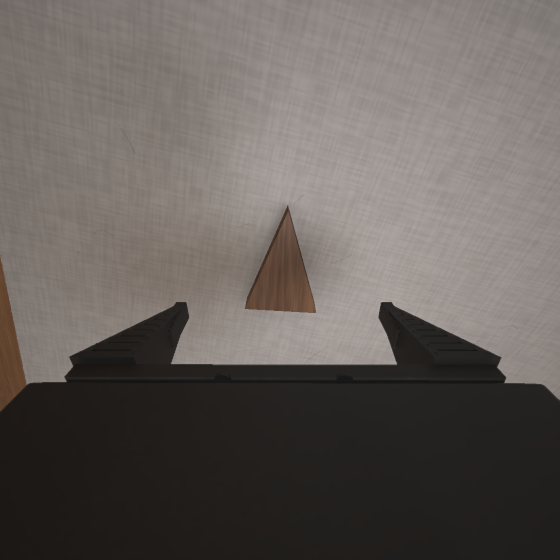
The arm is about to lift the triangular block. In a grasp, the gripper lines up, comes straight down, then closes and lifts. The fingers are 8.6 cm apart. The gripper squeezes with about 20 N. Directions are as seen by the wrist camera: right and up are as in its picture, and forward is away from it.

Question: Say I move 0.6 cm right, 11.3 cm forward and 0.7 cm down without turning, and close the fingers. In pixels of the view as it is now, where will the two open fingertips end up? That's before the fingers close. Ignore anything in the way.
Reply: (238, 304) and (341, 304)

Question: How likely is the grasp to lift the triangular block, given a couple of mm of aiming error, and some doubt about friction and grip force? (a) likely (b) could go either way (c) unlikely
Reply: a
